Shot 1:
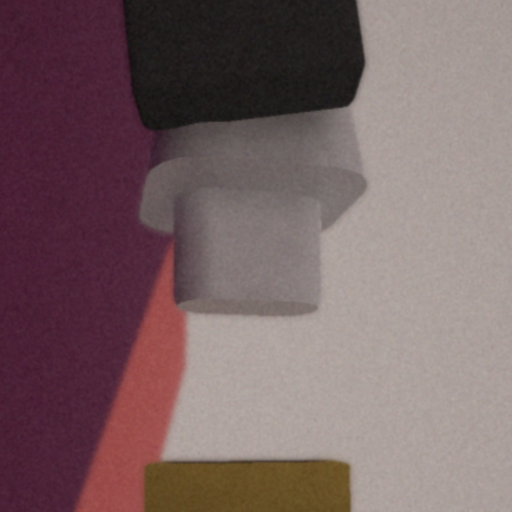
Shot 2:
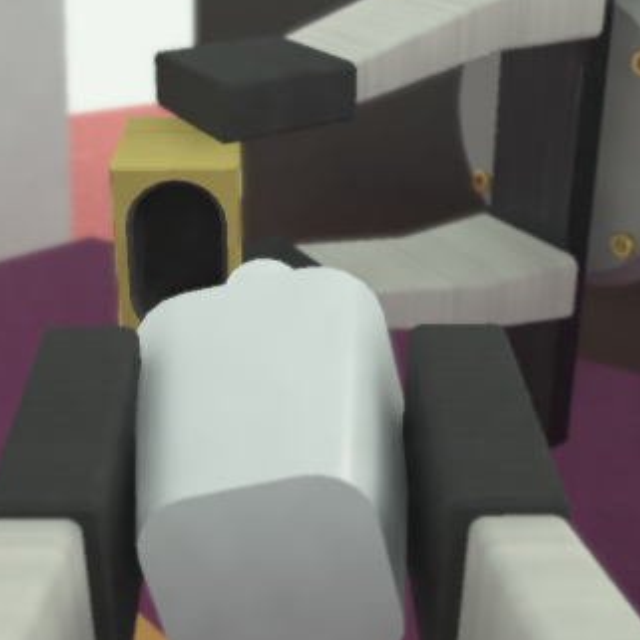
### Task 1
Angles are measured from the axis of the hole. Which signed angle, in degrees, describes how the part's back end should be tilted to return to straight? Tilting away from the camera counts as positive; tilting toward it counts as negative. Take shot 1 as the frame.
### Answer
-2.0°
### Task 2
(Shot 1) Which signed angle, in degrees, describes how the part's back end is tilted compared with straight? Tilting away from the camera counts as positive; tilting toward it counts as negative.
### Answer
+2.0°
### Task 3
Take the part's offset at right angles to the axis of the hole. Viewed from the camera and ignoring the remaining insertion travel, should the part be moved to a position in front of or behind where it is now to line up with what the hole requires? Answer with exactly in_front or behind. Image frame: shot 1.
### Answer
behind
